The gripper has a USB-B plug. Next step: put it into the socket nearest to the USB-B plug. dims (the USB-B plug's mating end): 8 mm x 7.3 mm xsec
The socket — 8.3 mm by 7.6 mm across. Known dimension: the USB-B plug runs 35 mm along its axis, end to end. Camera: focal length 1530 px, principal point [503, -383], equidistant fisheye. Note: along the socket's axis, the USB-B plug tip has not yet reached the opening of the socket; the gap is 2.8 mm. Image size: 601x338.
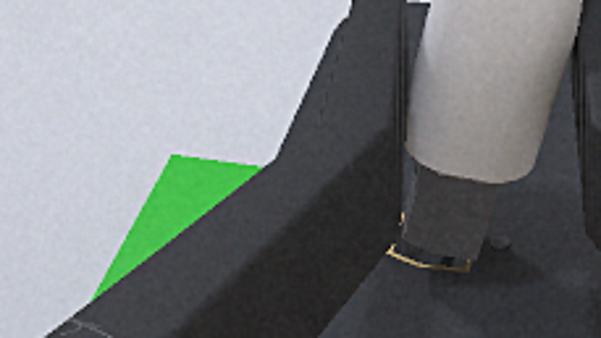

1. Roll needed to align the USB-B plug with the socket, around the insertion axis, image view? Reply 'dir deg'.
cw 10
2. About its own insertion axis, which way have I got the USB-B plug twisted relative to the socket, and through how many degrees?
Counterclockwise, through 10 degrees.
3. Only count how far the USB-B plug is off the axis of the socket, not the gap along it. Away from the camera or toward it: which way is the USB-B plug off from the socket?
toward
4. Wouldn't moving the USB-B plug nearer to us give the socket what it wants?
No
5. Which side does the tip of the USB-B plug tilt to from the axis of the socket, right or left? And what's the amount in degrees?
14° left
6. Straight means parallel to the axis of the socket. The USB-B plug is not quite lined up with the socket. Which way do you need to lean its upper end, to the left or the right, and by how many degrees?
To the left, 14°
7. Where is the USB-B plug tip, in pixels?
[439, 230]
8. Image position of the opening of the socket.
[435, 238]
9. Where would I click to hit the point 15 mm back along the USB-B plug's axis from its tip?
[474, 114]
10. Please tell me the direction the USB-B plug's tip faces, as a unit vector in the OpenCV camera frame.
[-0.24, 0.93, 0.29]
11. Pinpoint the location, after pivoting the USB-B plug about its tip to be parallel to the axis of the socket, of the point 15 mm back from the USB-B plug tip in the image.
[435, 111]
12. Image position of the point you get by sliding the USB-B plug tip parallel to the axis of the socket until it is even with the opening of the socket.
[440, 251]
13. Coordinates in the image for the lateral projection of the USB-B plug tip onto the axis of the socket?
[434, 217]
